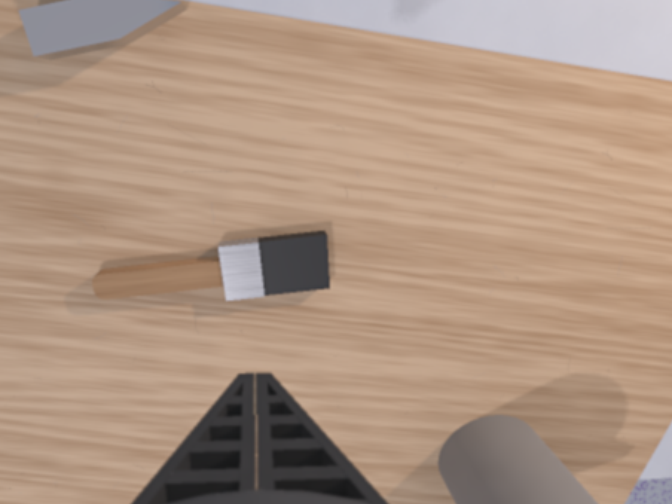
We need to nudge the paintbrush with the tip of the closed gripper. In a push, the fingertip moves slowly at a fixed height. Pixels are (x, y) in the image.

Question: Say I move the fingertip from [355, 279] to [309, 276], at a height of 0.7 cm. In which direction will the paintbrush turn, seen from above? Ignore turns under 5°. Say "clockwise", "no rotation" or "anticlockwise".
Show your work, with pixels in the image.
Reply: In the image, it goes mostly left.
The center of mass is at [228, 270].
The push's line passes through the center of mass.
Pushing left, through the center of mass, slides it with almost no turn.
Answer: no rotation
